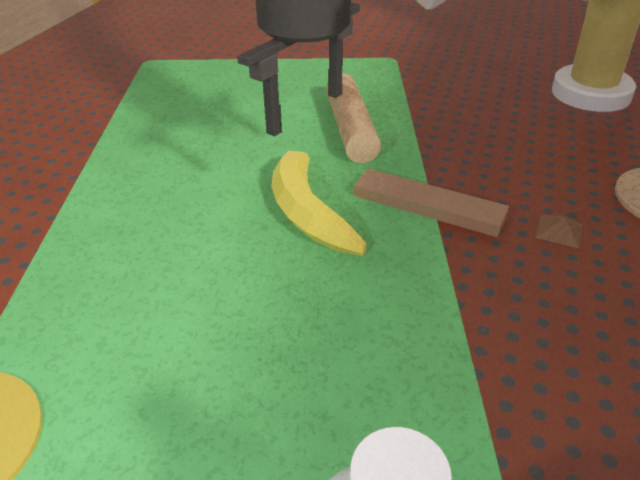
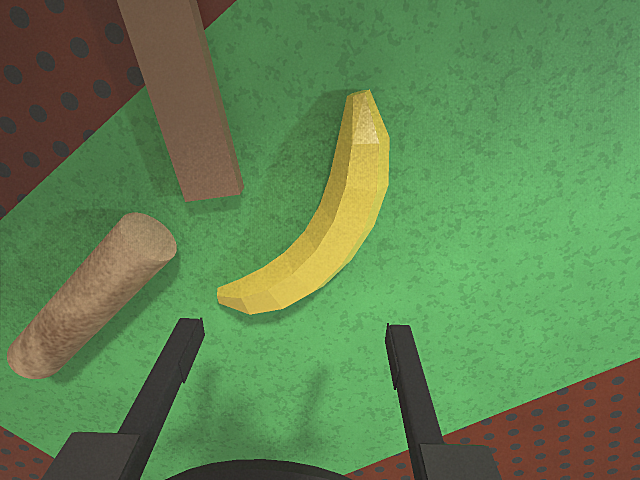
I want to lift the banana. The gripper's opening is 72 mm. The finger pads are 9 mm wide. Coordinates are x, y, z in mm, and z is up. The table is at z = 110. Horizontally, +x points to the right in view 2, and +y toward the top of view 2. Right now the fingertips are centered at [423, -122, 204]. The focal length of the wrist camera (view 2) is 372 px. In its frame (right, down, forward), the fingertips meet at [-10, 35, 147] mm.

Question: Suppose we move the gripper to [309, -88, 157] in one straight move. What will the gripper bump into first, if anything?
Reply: Nothing
